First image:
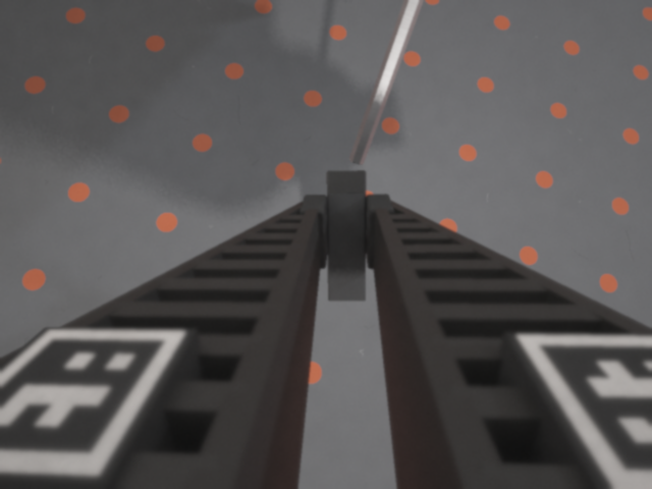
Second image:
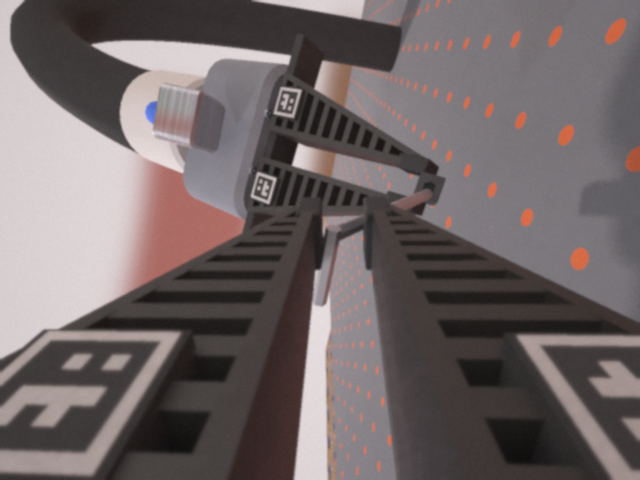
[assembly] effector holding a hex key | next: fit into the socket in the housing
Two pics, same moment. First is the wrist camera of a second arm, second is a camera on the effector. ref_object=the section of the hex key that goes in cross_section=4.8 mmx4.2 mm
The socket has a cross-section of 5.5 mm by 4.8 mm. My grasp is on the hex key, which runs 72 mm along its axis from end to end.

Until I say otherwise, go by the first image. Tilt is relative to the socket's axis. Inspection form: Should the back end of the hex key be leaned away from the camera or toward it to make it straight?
The back end should be leaned 19° away from the camera.
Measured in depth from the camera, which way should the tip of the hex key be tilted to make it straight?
Toward the camera
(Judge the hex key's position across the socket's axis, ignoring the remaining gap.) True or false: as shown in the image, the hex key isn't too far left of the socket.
True
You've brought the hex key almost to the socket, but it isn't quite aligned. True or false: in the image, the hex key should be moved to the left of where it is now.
True
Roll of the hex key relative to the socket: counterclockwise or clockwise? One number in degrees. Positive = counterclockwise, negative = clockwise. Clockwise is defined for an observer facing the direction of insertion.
-1
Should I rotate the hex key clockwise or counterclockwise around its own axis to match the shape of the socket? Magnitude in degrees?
Counterclockwise, 1°
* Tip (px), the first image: [355, 162]
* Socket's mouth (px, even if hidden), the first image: [346, 171]
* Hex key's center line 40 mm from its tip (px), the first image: [407, 18]
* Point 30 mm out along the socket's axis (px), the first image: [346, 70]
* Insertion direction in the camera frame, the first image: [0.01, 0.99, 0.14]
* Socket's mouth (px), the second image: [429, 187]
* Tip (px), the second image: [427, 193]
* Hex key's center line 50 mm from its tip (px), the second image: [367, 220]
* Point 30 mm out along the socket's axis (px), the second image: [430, 181]
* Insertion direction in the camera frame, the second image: [0.27, -0.07, 0.96]
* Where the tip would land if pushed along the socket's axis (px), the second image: [427, 194]
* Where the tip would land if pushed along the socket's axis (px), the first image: [355, 171]
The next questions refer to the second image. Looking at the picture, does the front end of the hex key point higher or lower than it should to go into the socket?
higher
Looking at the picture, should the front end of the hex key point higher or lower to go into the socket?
lower
